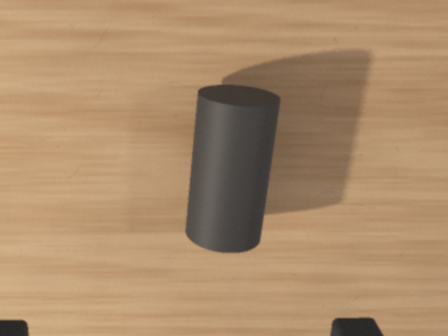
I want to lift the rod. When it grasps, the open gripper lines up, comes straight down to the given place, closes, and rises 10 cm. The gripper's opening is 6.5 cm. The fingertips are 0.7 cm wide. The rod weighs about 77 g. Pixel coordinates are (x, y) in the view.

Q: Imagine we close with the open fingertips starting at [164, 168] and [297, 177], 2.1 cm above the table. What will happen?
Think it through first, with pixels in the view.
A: Way in: clear.
The fingers overlap it by 1.8 cm from their tips.
Width at the pads: 3.7 cm
Once gripped, the pads press on it about 5° from head-on.
Weight: about 77 g
Center of mass: [230, 167], 0.2 cm horizontally from the middle of where it's gripped
The pads can hold that.
Answer: It's held firmly, and lifts cleanly.
